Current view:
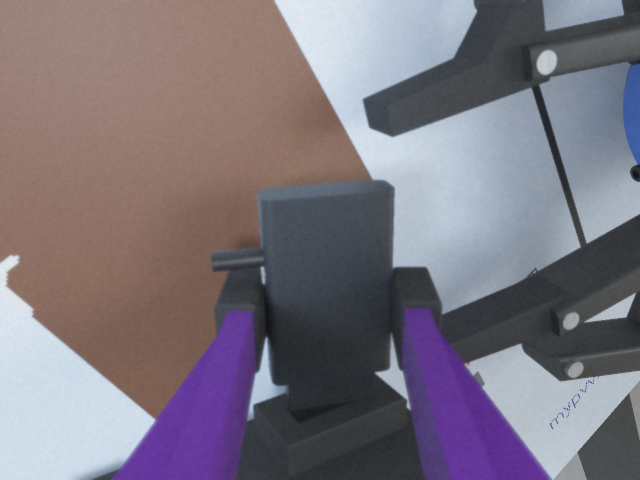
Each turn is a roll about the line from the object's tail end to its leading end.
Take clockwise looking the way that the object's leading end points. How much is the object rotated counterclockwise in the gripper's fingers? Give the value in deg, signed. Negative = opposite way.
13

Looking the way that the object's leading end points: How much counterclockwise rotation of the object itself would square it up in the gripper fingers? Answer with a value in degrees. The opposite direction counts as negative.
-13
